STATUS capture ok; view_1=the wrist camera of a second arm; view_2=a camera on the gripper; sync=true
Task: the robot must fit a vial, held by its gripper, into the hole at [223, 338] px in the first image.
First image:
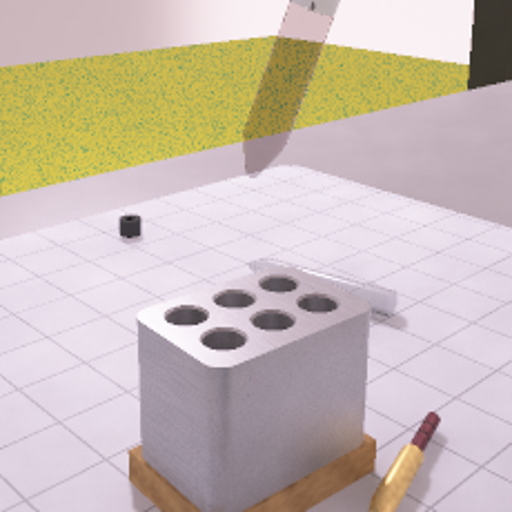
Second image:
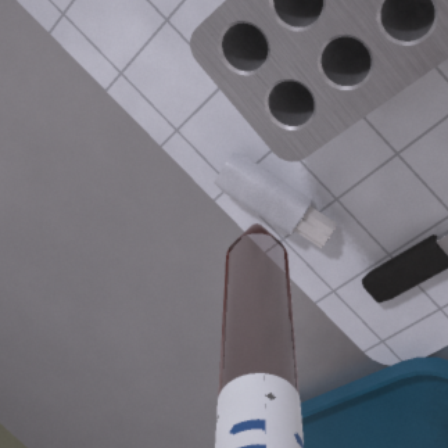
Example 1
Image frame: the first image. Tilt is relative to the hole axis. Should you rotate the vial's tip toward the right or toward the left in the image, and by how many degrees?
Toward the right, 18°
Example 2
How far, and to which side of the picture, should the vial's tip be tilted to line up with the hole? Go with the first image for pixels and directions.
18° to the right
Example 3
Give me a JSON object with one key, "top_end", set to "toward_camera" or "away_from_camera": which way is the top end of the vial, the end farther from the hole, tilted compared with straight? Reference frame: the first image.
{"top_end": "toward_camera"}
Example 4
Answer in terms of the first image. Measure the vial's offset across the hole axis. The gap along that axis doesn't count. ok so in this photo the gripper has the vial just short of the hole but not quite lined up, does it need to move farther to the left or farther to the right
farther to the left
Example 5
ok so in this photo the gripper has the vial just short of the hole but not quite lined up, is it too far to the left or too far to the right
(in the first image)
too far to the right
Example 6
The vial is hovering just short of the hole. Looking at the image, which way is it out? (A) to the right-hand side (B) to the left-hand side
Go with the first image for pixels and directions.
A
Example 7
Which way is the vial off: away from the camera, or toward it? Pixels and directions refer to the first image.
toward
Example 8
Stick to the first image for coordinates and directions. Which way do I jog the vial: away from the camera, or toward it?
away
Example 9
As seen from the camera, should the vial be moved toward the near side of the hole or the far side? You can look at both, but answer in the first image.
far
